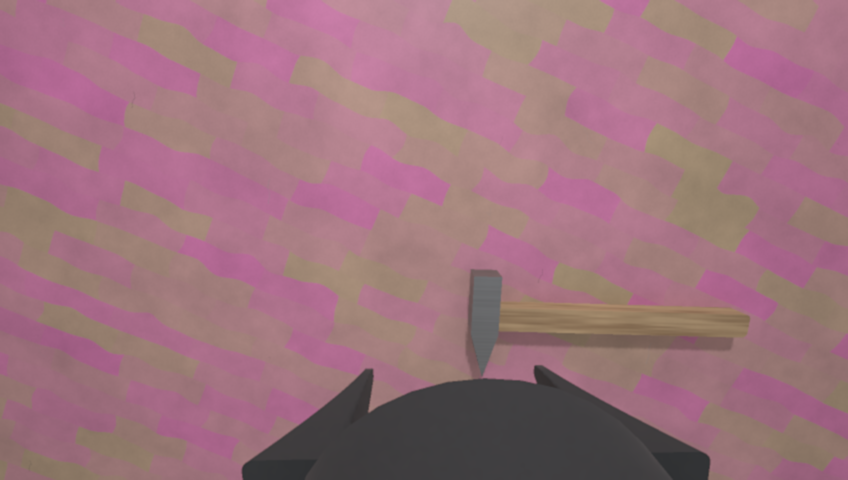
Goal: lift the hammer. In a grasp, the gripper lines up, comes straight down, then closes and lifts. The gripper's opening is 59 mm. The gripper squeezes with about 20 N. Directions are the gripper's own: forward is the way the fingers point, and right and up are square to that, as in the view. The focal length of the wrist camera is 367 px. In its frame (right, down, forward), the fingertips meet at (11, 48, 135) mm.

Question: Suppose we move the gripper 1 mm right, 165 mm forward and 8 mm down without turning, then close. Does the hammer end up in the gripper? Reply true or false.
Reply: false

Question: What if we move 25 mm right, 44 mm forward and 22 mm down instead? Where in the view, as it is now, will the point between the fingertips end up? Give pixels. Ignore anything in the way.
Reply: (497, 364)

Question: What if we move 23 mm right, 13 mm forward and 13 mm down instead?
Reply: (506, 382)

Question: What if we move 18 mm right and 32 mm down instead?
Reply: (500, 447)
